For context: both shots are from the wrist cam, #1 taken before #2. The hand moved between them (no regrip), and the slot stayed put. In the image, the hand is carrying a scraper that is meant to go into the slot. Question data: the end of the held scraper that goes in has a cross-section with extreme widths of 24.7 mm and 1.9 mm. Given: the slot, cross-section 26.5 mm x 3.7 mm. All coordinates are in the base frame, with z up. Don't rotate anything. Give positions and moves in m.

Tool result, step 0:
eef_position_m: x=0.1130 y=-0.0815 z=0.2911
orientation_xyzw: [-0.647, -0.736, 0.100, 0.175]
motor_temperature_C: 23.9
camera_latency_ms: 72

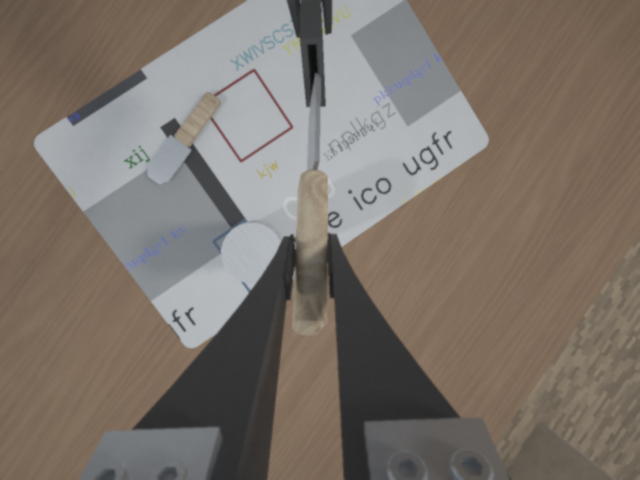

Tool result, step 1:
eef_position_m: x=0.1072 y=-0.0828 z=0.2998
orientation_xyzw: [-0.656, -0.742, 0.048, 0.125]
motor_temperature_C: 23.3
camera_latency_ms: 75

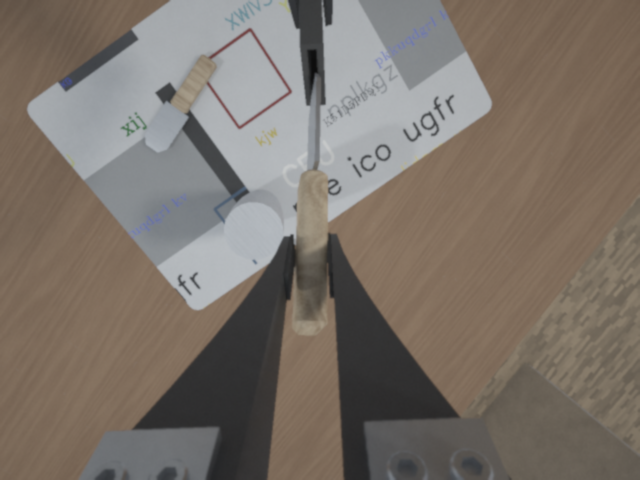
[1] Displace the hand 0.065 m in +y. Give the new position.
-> x=0.1072 y=-0.0178 z=0.2998

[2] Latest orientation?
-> [-0.656, -0.742, 0.048, 0.125]
